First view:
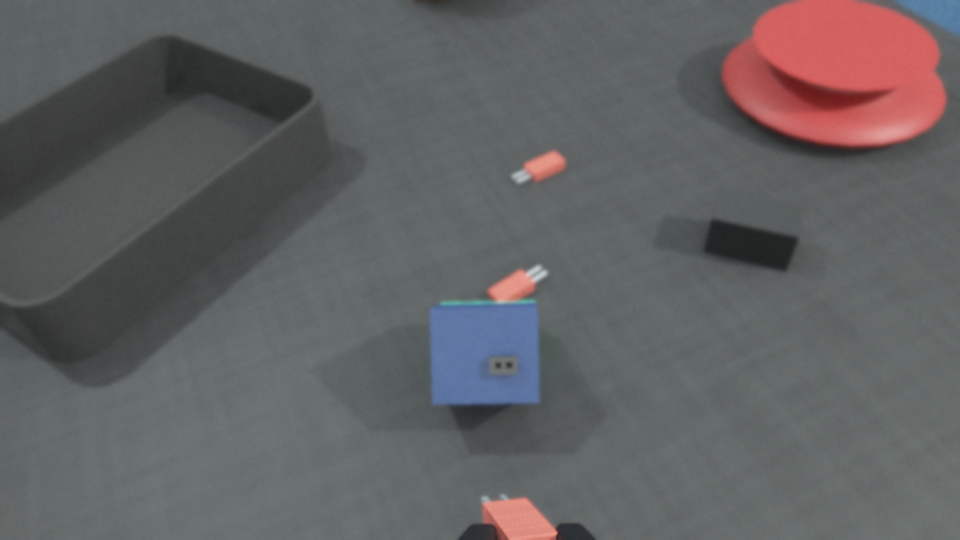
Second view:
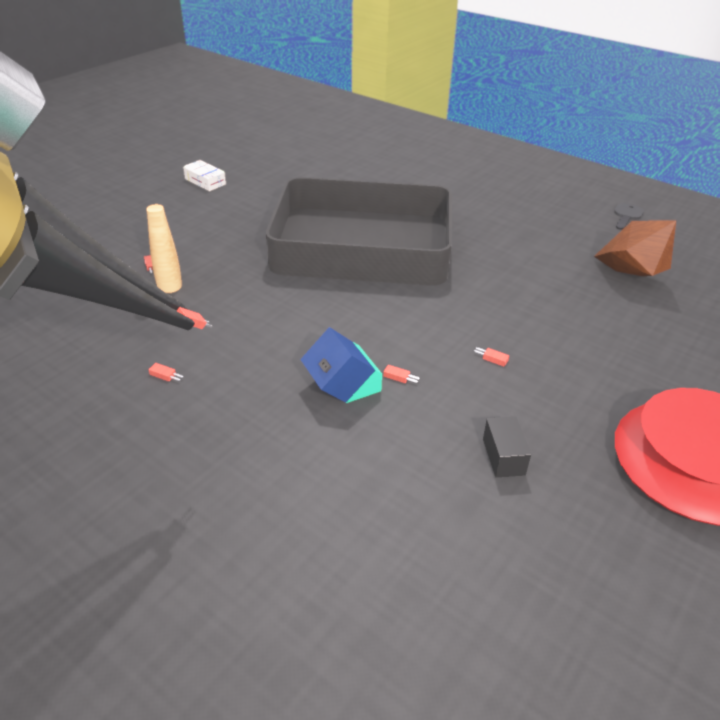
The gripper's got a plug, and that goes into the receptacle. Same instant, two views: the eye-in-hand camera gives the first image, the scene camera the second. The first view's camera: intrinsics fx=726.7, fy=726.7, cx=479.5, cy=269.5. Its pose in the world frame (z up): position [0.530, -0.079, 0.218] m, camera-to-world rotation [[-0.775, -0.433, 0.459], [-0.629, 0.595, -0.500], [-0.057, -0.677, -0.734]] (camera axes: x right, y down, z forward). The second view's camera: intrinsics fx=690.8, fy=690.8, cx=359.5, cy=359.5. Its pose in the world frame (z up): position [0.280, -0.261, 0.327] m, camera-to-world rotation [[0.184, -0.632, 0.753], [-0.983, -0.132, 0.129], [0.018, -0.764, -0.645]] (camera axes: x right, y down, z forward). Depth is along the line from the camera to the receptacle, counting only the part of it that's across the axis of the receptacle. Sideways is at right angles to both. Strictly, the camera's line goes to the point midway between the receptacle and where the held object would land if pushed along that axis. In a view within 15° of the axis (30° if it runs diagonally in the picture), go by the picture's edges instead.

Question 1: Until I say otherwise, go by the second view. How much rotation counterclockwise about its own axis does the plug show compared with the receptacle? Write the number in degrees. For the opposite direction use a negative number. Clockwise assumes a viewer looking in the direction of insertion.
0

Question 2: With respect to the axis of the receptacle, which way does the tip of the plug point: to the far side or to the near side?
far side

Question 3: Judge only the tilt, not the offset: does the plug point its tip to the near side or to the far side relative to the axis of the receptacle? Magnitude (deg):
far side, 16°

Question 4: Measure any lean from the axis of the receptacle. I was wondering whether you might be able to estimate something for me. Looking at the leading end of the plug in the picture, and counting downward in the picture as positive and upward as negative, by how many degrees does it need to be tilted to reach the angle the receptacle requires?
+7°

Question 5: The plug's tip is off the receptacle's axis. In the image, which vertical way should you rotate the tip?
Down

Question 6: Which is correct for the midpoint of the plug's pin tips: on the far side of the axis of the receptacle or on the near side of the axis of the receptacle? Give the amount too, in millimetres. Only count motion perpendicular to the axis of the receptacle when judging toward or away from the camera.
far side, 4.4 mm

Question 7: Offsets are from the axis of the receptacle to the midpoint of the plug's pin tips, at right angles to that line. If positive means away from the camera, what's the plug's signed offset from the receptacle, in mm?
+4.4 mm

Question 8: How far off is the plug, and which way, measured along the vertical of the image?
12.1 mm toward the bottom

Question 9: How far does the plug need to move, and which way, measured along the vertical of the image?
12.1 mm toward the top

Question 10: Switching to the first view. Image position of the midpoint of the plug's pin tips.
(493, 498)

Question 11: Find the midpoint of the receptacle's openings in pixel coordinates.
(503, 365)

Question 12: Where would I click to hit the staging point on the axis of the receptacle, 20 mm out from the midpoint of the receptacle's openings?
(502, 375)

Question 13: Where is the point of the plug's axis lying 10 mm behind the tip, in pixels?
(507, 516)

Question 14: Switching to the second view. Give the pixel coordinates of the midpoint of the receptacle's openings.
(324, 364)

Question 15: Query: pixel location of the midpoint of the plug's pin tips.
(210, 324)

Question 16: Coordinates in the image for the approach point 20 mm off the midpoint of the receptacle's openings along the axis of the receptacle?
(304, 353)

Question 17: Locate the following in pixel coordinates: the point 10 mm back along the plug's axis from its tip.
(198, 320)

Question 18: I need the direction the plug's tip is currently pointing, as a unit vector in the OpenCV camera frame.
[0.45, 0.16, 0.88]

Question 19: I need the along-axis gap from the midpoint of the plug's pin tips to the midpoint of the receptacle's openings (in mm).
89.5 mm

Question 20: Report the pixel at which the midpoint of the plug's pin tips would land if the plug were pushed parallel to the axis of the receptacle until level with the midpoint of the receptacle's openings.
(311, 378)

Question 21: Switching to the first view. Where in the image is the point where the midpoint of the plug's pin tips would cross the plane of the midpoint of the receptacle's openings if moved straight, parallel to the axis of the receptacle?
(503, 406)
